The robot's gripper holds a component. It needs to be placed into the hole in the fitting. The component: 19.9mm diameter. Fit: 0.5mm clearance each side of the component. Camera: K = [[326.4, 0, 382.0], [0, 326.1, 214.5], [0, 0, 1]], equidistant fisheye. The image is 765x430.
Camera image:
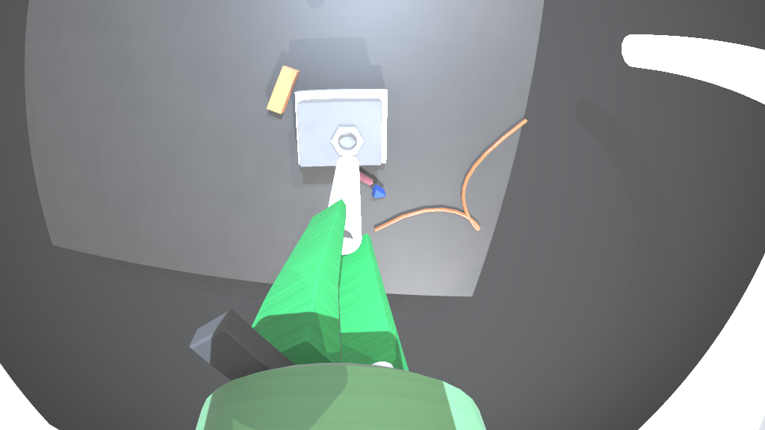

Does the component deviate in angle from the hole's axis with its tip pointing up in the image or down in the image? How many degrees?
0.0°
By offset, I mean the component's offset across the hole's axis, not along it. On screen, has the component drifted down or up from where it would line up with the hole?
Down
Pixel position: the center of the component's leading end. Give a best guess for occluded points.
(347, 165)
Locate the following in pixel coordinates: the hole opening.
(347, 141)
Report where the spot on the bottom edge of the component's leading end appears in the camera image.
(348, 176)
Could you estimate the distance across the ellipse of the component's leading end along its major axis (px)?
23 px
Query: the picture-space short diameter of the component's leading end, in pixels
22 px
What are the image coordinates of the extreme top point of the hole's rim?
(347, 132)
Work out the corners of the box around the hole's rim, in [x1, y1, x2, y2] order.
[338, 132, 356, 150]
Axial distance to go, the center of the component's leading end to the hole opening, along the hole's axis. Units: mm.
Hard to tell when looking along the axis: about 68 to 106 mm. A look from the side would settle it.
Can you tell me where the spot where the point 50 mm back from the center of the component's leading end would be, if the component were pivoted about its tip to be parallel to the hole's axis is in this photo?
(346, 184)
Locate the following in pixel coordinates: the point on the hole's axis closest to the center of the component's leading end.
(344, 162)
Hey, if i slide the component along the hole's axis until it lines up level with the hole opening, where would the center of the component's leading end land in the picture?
(349, 144)
